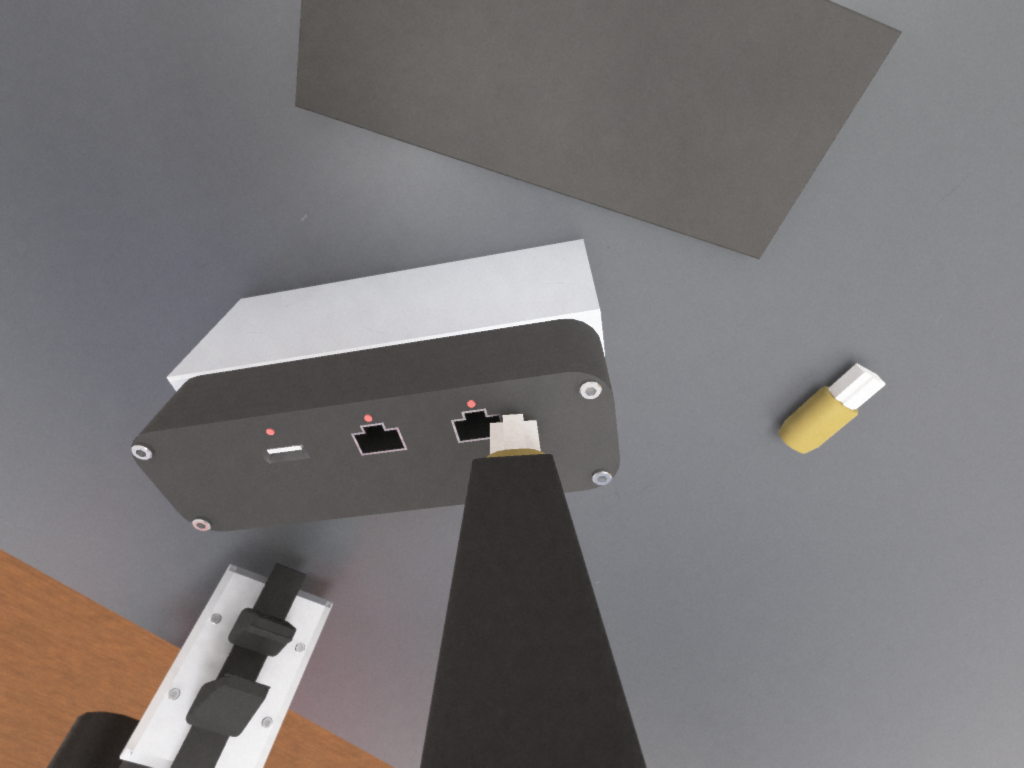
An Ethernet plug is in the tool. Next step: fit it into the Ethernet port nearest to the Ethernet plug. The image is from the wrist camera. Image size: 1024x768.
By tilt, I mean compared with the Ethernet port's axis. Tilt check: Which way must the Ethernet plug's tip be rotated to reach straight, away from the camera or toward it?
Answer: The tip must be rotated 4° toward the camera.
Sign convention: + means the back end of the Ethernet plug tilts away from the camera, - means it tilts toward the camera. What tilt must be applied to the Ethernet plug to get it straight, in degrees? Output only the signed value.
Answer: +4
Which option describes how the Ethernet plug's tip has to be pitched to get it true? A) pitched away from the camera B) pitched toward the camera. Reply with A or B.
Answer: B
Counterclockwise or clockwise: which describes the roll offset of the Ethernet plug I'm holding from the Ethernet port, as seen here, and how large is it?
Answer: Clockwise, 8°.
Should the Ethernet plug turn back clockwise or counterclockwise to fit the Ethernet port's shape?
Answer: counterclockwise
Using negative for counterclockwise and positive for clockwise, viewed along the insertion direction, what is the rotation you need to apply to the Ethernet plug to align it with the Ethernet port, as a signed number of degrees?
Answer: -8°
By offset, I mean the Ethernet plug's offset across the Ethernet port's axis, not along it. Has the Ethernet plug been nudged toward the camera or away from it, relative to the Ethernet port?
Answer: Toward it
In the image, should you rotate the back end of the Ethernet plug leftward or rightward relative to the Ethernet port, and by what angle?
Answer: Leftward, 3°
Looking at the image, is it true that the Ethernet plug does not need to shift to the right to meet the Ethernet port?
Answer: Yes
